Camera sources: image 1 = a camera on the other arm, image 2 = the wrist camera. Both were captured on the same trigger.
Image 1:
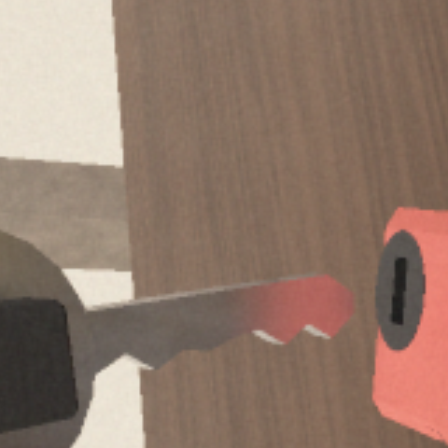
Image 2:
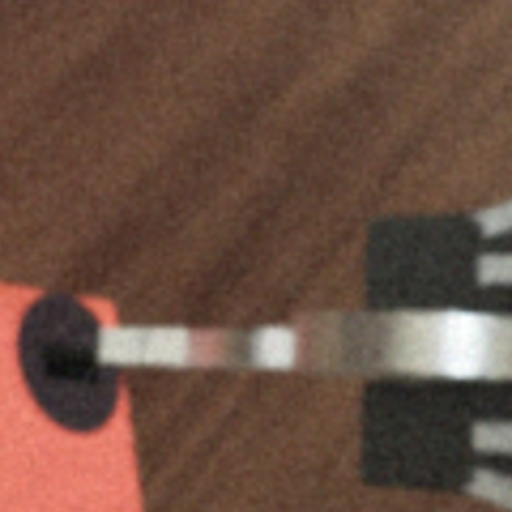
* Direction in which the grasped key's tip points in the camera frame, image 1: [0.69, -0.16, 0.70]
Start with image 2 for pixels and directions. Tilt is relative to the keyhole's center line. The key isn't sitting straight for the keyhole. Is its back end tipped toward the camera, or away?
Toward
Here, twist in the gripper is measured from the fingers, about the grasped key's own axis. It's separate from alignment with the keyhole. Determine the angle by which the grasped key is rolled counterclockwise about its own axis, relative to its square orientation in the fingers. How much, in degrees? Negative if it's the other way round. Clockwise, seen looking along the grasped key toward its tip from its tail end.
-3
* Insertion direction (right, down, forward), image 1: [0.87, 0.03, 0.49]
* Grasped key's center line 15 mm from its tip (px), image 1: (215, 324)
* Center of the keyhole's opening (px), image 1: (399, 290)
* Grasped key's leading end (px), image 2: (109, 346)
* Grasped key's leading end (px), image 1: (345, 301)
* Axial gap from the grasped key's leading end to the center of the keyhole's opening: 5.8 mm
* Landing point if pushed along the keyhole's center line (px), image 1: (399, 304)
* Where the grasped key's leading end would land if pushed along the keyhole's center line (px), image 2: (59, 365)
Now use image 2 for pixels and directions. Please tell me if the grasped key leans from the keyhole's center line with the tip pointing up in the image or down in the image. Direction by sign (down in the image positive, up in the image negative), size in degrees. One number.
-13
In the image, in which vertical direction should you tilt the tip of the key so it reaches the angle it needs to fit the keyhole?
Down
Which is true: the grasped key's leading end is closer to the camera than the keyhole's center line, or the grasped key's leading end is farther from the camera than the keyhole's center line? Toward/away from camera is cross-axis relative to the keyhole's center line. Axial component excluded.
Closer
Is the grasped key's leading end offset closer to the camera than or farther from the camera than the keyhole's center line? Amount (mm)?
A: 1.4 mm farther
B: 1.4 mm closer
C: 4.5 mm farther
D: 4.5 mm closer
B
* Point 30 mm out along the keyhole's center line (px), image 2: (353, 257)
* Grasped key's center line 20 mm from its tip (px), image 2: (273, 349)
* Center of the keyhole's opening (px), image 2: (70, 363)
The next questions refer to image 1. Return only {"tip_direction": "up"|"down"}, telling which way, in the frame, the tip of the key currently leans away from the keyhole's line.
{"tip_direction": "up"}
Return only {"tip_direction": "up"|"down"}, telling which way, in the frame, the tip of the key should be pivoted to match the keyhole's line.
{"tip_direction": "down"}
